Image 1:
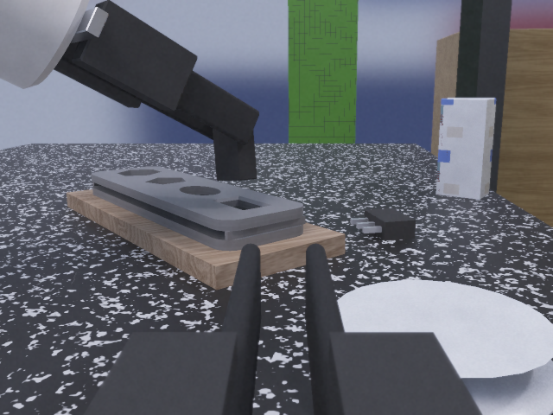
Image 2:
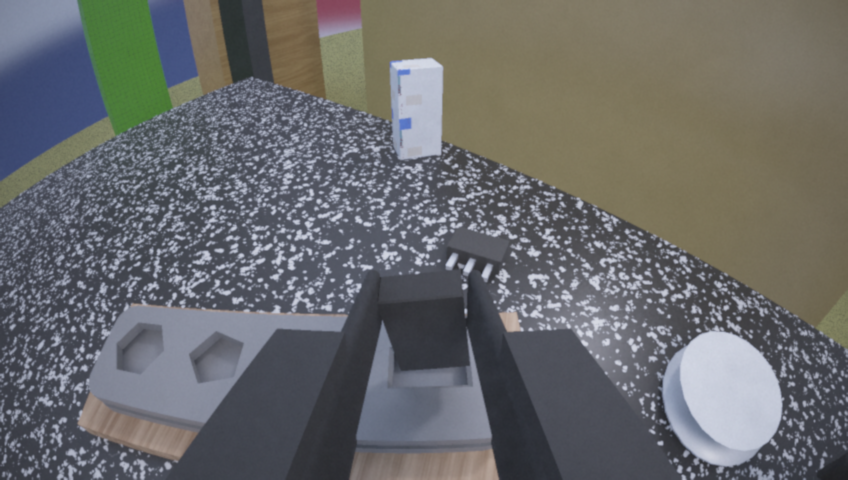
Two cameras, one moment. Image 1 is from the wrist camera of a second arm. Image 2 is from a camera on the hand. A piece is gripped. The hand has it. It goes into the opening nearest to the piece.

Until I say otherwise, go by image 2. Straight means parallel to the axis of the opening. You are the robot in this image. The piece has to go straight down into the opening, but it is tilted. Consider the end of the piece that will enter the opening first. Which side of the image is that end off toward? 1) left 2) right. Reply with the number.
2

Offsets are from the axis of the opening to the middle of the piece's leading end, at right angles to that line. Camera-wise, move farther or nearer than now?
Farther

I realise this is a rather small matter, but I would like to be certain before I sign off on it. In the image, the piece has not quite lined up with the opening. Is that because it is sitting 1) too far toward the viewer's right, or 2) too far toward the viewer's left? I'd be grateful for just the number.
1

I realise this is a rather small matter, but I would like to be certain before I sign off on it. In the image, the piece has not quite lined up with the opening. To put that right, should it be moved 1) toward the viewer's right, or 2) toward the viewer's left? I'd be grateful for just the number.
2
